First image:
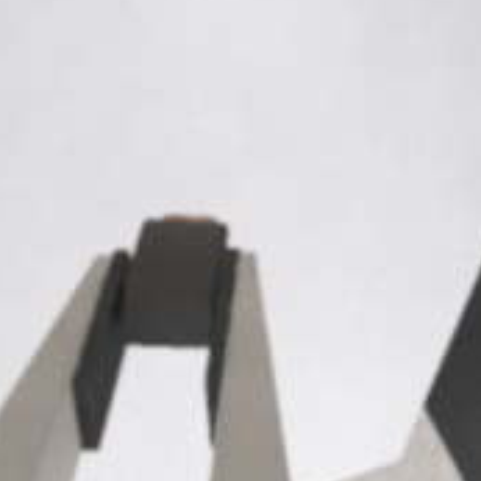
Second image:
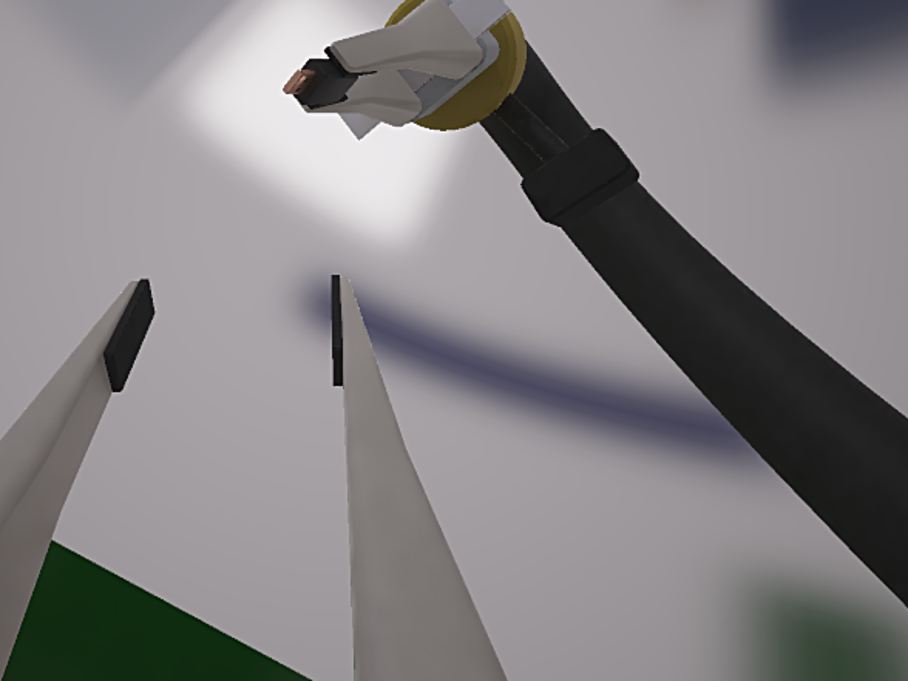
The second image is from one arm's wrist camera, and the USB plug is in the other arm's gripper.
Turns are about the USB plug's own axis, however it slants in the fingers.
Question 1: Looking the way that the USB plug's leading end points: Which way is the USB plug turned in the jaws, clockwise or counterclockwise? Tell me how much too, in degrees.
5° clockwise
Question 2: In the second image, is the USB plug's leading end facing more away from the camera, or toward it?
Toward
